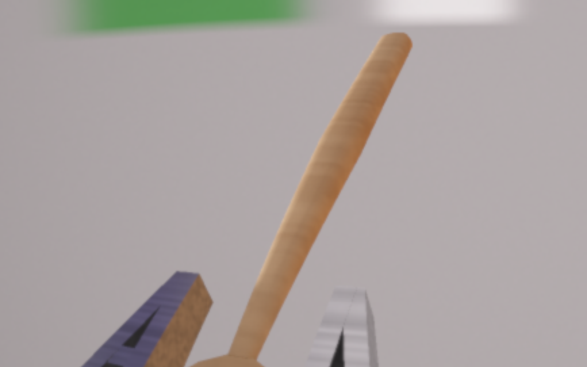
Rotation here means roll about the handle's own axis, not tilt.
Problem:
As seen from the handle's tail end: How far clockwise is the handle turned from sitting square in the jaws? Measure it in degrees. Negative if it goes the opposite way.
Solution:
+2
